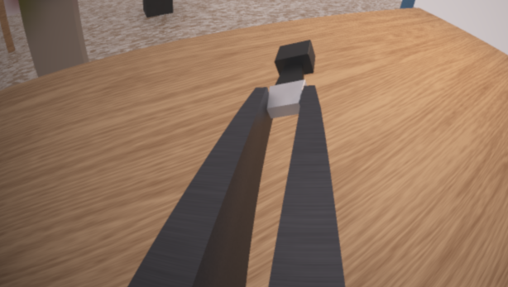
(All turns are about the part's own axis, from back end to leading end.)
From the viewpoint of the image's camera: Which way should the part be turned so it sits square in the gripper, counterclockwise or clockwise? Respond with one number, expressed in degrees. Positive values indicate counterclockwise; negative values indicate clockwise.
-10.0
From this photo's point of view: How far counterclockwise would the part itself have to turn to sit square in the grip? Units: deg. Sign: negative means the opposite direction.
-10.0
